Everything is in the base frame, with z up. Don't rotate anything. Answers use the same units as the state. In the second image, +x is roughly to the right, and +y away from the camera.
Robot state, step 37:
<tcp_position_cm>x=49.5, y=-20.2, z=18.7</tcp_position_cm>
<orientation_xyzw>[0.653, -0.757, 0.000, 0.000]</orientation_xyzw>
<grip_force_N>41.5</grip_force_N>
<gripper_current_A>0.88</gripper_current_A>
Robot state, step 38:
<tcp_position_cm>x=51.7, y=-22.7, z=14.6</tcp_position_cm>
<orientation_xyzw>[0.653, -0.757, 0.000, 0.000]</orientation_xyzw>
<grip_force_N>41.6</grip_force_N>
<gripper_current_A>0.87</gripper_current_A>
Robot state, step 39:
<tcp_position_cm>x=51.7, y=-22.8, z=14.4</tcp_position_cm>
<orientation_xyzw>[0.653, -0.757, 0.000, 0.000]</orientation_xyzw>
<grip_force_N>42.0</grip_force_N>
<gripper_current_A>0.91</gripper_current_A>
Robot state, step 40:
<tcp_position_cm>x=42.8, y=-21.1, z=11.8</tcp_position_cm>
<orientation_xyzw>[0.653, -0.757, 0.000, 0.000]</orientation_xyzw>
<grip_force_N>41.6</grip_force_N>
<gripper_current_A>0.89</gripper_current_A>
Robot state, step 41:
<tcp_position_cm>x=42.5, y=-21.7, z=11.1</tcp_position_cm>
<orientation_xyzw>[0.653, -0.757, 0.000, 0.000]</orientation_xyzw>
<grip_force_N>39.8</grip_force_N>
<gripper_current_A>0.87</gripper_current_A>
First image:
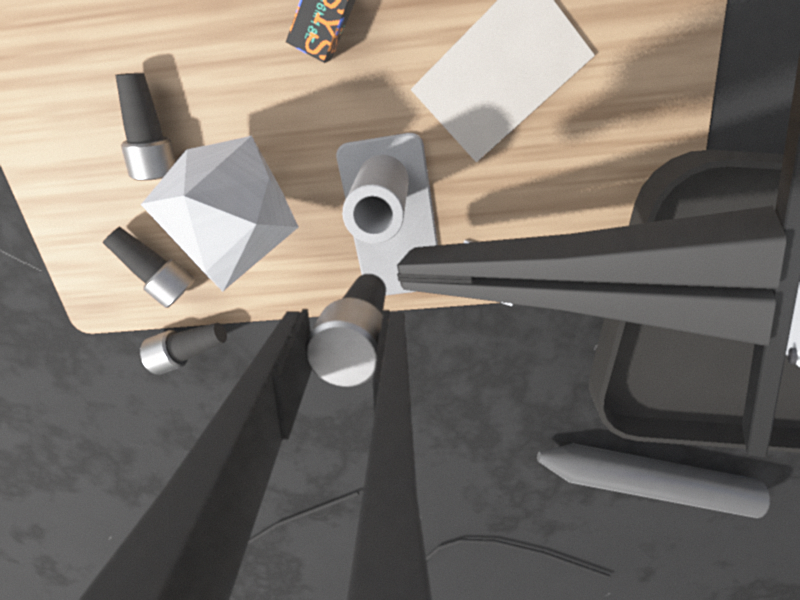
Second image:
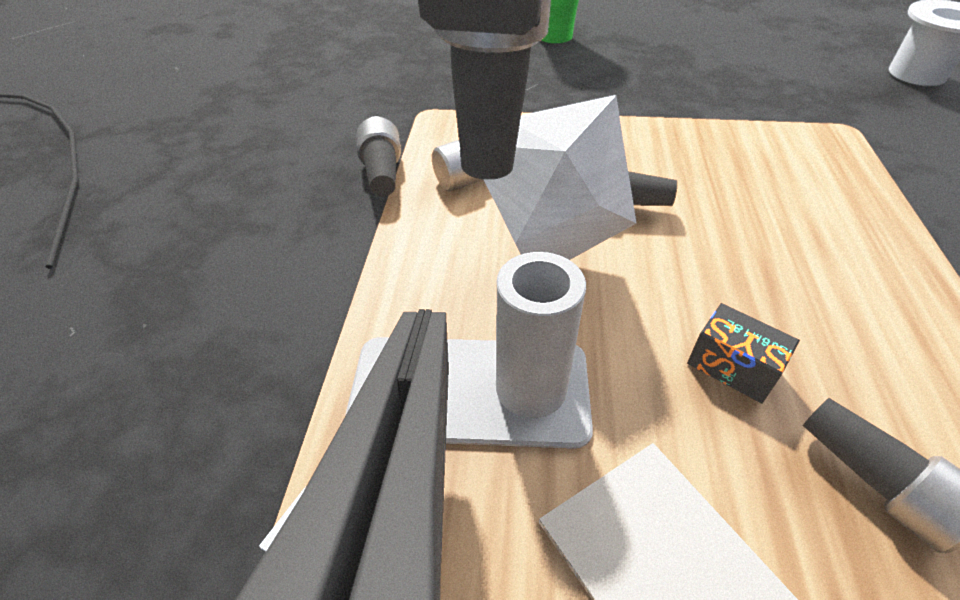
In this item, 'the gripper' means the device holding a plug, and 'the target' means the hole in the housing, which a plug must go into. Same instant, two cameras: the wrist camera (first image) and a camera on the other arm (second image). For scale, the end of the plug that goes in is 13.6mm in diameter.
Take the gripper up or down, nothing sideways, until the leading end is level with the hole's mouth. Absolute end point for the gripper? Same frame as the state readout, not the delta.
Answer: x=42.5, y=-21.7, z=7.9

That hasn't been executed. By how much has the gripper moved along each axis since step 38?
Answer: x=-9.2, y=1.0, z=-3.5

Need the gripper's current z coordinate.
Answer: 11.1 cm
